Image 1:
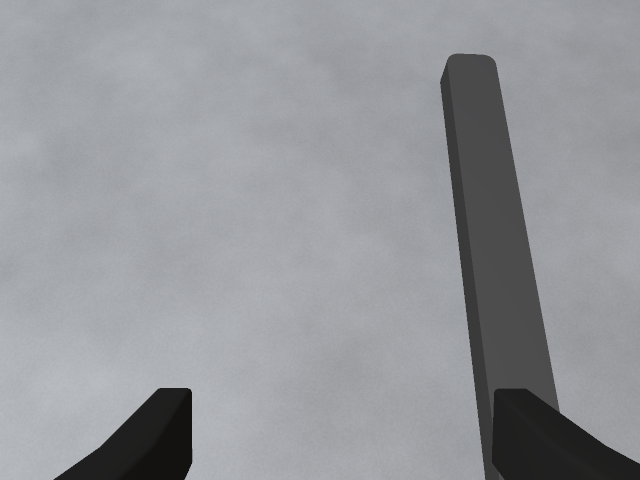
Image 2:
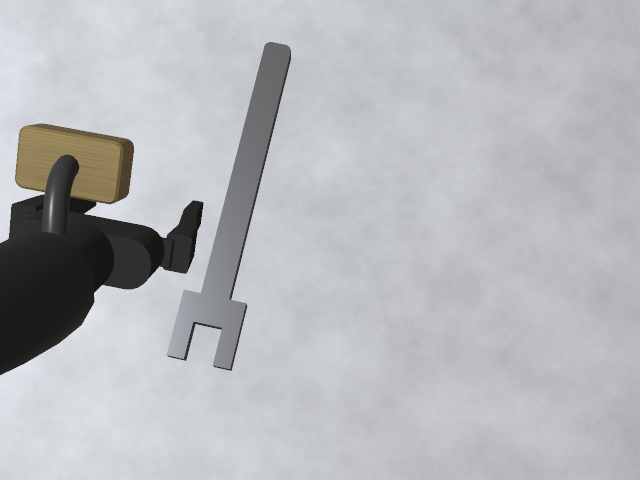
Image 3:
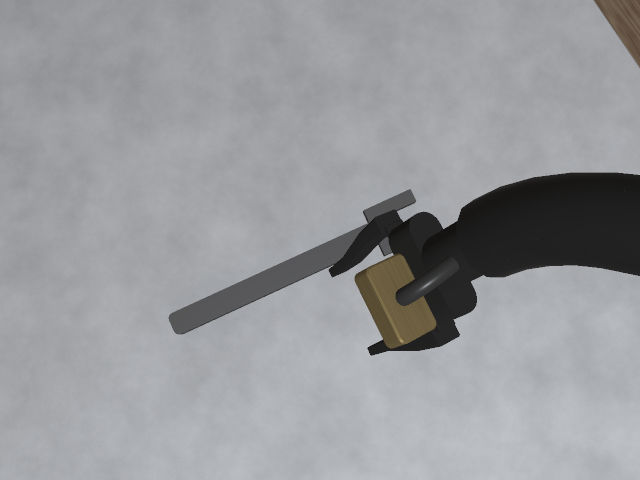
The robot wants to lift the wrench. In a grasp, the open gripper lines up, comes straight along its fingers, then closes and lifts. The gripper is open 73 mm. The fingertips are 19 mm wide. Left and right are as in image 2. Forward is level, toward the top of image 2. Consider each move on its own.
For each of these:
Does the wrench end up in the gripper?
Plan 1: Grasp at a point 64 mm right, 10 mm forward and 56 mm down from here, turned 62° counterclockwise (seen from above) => No.
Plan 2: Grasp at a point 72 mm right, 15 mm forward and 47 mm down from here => Yes.
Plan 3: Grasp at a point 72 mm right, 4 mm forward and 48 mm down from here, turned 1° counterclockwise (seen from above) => Yes.
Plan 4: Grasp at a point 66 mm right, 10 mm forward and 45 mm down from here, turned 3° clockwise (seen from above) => Yes.
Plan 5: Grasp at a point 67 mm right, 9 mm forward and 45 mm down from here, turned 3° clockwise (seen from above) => Yes.
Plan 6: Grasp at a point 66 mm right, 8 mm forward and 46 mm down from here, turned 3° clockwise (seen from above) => Yes.
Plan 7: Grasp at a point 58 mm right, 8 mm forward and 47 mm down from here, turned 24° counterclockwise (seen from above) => No.
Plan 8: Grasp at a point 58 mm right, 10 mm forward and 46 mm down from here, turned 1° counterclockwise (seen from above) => Yes.
